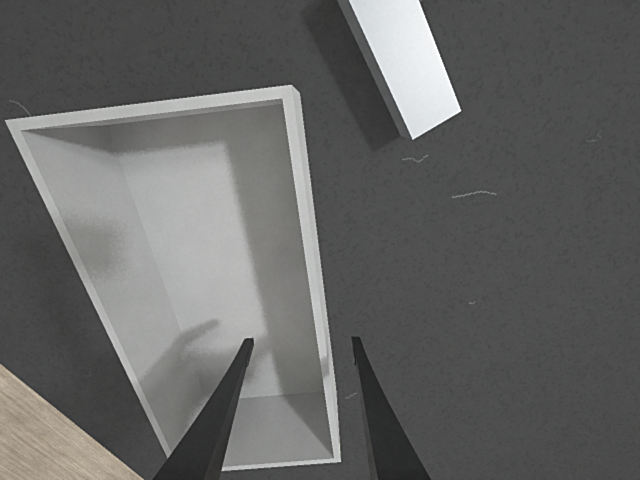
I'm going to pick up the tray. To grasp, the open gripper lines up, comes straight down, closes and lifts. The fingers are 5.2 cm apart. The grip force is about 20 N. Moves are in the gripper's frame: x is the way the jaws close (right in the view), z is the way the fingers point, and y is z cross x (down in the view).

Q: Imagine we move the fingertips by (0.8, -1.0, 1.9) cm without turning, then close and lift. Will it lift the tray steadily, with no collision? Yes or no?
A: Yes

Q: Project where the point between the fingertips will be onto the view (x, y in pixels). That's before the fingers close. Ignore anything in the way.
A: (317, 303)
